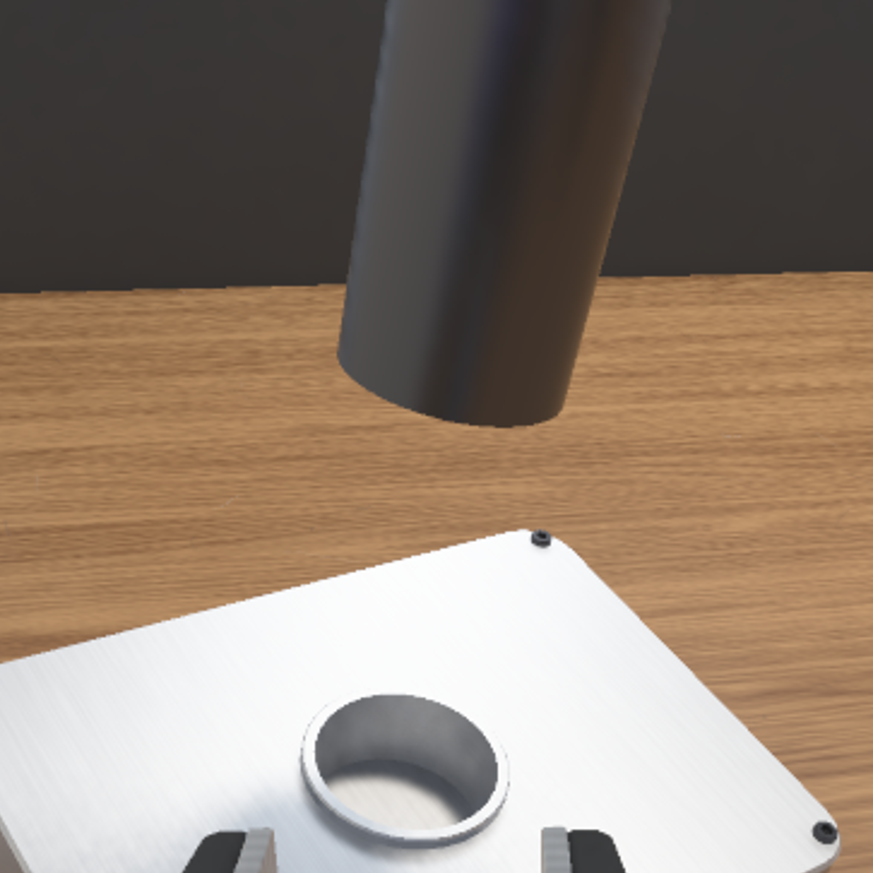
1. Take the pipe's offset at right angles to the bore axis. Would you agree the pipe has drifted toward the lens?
No

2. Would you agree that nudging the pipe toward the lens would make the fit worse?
No

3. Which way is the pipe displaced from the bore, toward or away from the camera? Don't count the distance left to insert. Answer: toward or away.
away

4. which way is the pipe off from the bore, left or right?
left

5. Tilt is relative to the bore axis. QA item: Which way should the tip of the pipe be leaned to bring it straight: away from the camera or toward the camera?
The tip should be leaned 8° away from the camera.
